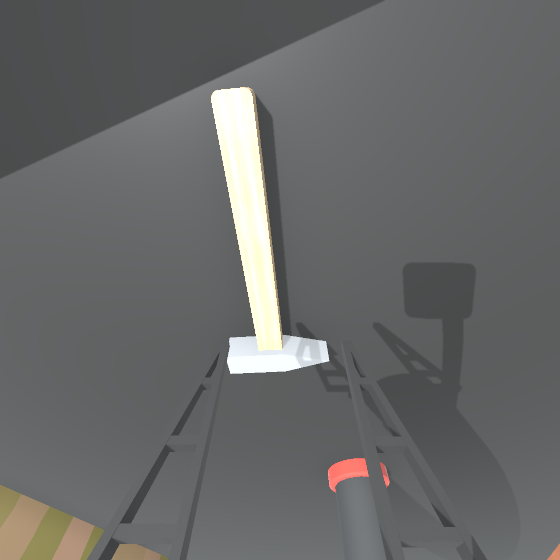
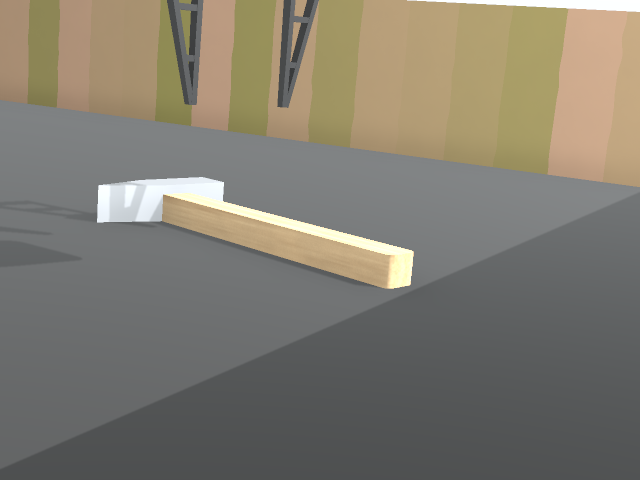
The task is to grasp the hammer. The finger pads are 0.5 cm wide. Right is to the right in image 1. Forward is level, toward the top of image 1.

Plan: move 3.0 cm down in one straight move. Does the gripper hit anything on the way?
No.

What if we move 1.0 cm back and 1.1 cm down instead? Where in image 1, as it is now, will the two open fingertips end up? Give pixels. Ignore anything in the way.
[234, 340] and [335, 340]

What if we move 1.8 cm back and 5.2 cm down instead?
[243, 307] and [326, 307]

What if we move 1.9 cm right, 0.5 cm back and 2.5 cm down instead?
[267, 319] and [364, 319]

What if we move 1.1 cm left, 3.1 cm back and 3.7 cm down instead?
[226, 333] and [311, 333]
